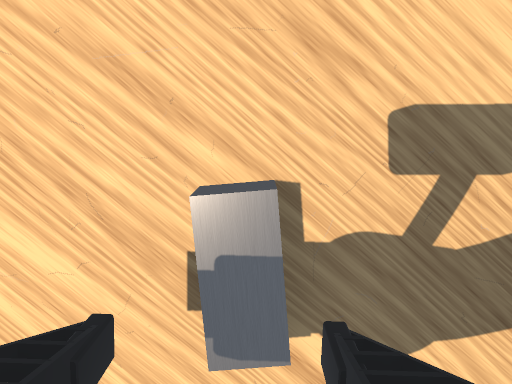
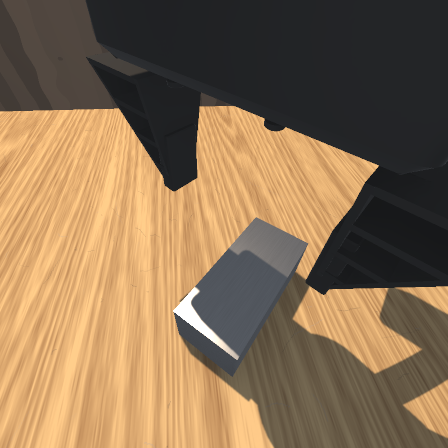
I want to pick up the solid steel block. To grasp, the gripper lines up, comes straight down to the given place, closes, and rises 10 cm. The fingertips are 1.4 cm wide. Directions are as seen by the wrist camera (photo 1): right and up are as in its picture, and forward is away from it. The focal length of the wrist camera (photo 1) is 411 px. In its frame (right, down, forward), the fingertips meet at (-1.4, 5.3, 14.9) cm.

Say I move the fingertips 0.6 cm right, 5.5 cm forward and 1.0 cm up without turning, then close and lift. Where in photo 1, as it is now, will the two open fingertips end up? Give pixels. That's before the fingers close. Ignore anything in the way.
(165, 276) and (316, 281)

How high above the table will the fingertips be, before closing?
2.2 cm

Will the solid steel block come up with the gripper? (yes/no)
yes
